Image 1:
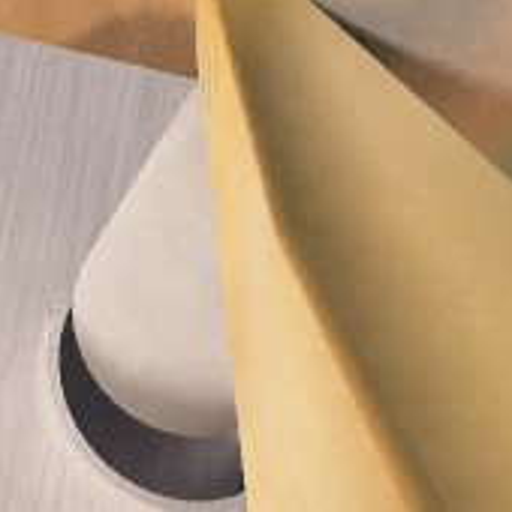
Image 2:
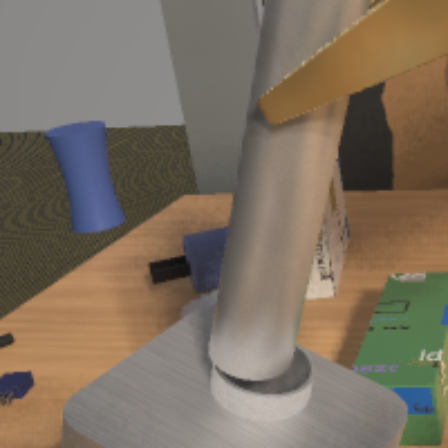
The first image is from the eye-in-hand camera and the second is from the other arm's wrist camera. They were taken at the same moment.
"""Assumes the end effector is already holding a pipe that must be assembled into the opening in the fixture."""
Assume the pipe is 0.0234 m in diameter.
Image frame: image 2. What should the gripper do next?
Move the pipe 0.0045 m right and 0.0013 m toward the camera. Then slide it straight in.
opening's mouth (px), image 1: (183,370)
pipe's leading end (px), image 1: (184,321)
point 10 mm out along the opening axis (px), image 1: (203,347)
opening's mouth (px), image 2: (265,363)
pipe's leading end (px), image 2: (251,353)
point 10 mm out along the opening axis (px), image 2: (270,335)
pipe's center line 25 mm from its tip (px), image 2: (264,280)
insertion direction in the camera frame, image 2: [-0.24, 0.84, 0.48]
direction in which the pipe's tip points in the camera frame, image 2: [-0.24, 0.85, 0.47]
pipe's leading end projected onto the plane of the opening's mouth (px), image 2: (250,358)
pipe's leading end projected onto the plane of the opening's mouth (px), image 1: (181,325)
